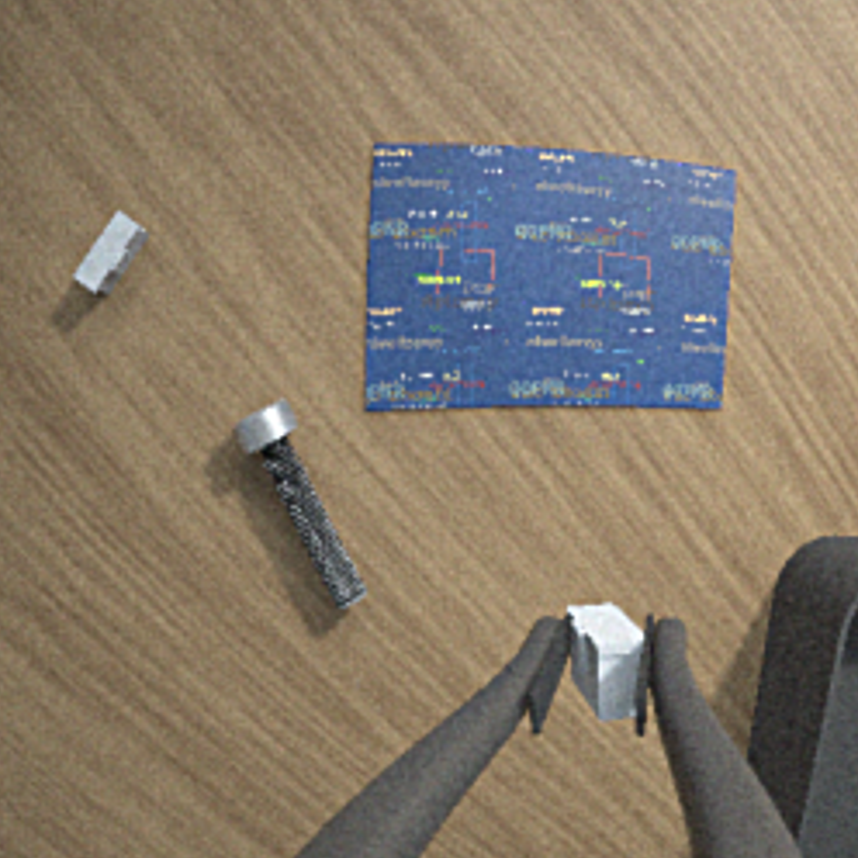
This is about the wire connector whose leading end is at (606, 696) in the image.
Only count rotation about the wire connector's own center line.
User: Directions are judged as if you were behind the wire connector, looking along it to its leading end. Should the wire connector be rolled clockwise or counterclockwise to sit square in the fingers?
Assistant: clockwise

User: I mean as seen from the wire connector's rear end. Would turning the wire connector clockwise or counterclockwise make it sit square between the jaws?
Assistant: clockwise

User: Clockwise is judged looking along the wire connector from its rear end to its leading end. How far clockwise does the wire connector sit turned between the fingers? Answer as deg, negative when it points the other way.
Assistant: -21
